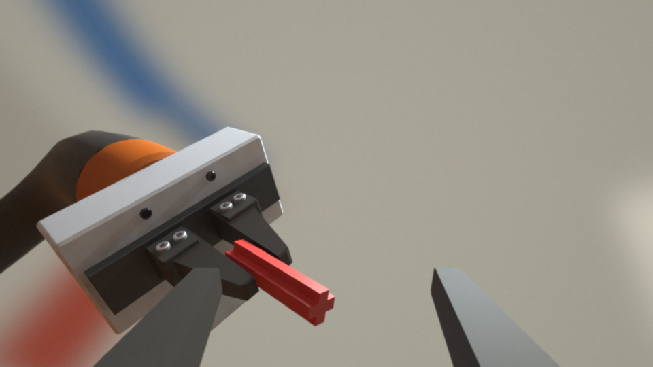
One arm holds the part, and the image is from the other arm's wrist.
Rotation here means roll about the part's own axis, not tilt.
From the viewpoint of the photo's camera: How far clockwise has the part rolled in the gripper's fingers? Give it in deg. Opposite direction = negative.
26

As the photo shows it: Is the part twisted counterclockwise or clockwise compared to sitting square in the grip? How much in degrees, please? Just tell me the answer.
Clockwise, 26 degrees

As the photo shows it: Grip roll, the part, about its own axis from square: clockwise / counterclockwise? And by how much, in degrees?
Clockwise, 26 degrees

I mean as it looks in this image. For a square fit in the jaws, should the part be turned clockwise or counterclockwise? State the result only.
Counterclockwise
